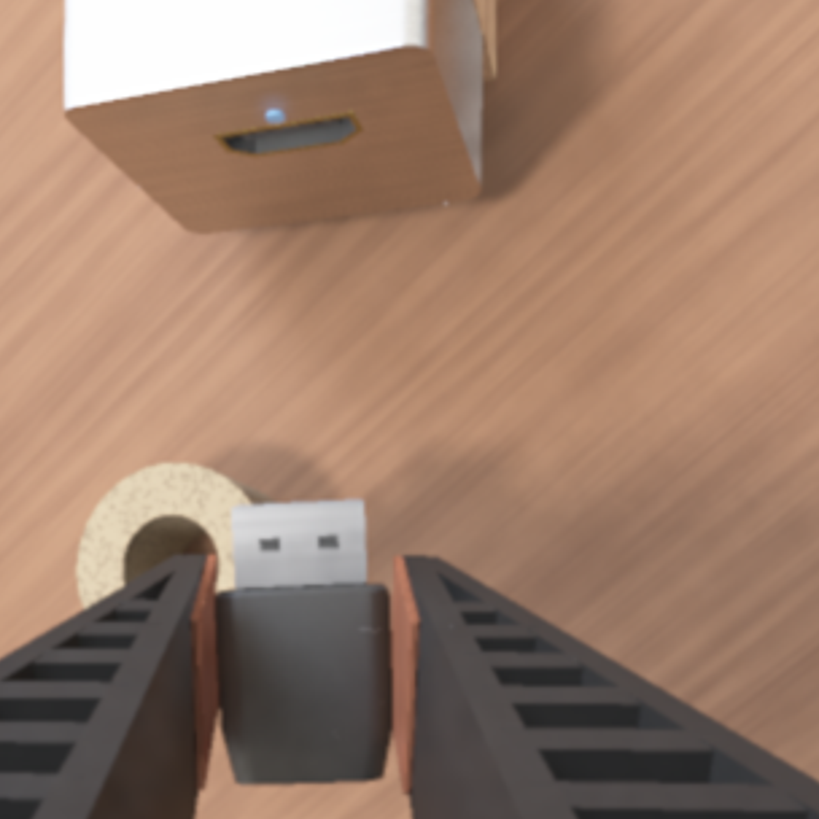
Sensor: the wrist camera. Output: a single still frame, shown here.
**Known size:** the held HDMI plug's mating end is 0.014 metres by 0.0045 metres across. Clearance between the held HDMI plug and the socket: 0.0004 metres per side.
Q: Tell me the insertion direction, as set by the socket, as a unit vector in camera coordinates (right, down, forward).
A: [0.01, -1.00, 0.02]

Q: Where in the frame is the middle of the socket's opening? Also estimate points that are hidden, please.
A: (290, 137)

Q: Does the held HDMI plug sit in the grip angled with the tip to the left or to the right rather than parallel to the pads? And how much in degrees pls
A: Left, 2.8°

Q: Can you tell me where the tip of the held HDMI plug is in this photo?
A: (297, 503)

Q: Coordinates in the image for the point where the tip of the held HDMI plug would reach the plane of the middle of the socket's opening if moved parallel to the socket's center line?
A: (300, 121)

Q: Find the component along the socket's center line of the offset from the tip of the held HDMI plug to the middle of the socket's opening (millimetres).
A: 42 mm

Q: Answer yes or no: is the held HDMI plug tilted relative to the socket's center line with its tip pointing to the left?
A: Yes

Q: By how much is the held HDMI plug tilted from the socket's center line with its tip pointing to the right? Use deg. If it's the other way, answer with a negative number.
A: -3.0

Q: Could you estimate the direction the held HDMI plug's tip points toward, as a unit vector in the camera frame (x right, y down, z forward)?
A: [-0.05, -1.00, -0.07]

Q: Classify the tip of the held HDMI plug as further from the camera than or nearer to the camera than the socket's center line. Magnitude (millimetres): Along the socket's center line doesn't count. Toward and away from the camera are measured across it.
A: Nearer, 4 mm

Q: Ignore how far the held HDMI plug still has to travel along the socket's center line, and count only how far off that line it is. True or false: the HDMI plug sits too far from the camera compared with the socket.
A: False

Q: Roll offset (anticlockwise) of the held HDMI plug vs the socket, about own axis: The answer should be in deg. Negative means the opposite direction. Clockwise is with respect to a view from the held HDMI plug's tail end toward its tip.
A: -16.7

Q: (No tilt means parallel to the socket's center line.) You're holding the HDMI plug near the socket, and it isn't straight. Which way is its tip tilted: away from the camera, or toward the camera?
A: toward

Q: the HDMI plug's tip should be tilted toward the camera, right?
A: no

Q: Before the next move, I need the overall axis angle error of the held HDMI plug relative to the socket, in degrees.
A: 6.3°
